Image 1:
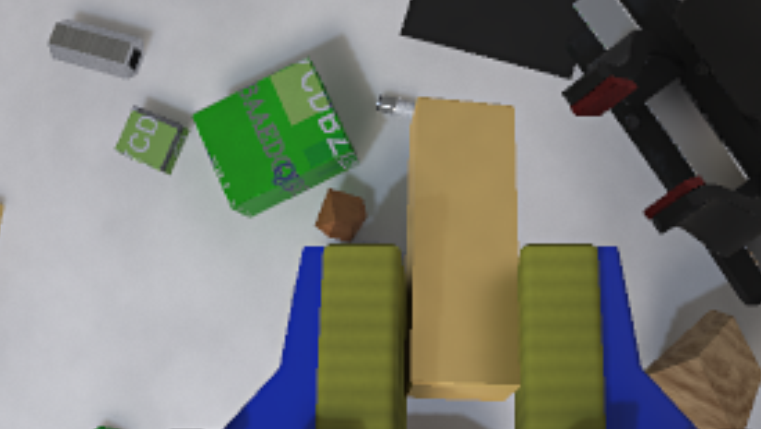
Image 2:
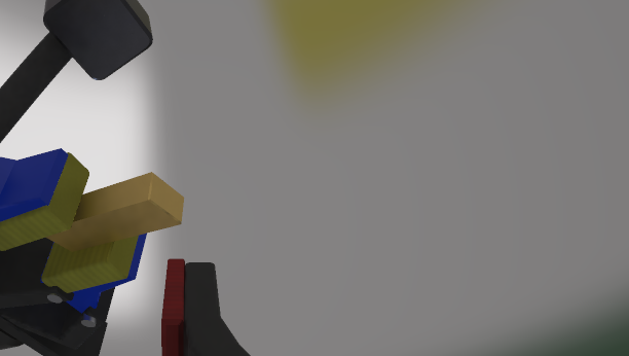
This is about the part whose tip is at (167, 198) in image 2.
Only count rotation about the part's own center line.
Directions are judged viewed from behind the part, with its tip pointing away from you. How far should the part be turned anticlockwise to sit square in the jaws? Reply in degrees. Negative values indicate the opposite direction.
10
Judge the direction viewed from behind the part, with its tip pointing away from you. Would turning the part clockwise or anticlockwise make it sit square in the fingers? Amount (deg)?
10 degrees anticlockwise
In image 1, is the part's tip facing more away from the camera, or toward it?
away
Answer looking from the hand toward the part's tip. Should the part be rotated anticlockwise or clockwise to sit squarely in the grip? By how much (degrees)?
10 degrees anticlockwise
